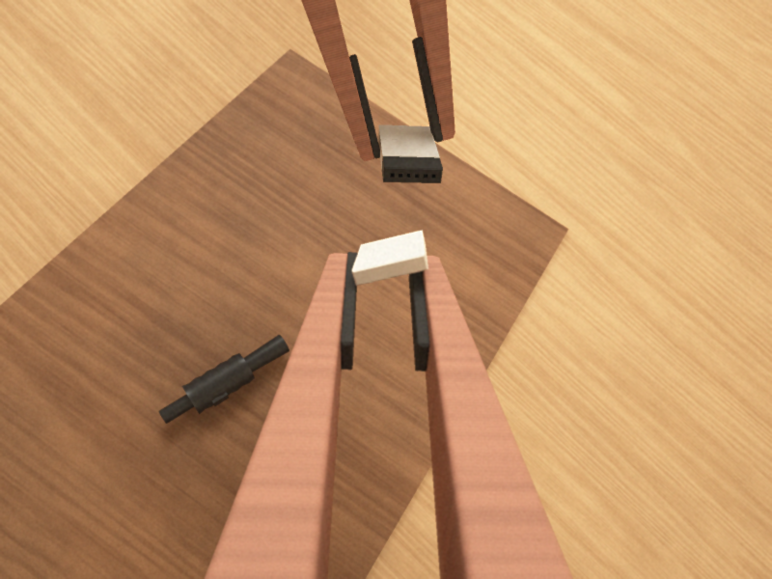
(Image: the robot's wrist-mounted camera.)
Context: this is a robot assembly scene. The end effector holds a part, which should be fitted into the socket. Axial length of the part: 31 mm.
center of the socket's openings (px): (413, 175)
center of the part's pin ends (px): (393, 238)
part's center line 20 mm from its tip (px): (391, 257)
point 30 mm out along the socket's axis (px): (424, 230)
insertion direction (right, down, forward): [-0.06, -0.63, 0.77]
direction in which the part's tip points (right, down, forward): [0.04, -0.31, 0.95]
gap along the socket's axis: 26 mm
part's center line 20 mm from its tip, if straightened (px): (399, 284)
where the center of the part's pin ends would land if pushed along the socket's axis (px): (387, 190)
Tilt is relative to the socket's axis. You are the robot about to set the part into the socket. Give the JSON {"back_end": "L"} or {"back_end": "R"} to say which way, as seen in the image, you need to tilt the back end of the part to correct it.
{"back_end": "R"}
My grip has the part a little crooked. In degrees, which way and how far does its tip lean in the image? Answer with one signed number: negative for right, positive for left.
-2°
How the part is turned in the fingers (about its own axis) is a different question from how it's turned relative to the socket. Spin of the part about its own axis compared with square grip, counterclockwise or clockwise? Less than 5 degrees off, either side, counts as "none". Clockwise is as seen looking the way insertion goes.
counterclockwise
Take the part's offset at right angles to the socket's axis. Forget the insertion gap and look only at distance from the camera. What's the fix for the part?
Move it toward the camera.
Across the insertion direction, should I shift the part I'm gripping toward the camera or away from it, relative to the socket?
I should shift it toward the camera.
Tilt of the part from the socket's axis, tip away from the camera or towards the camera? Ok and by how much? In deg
22 degrees away
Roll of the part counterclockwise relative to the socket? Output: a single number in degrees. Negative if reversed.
17
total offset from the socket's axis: 9 mm
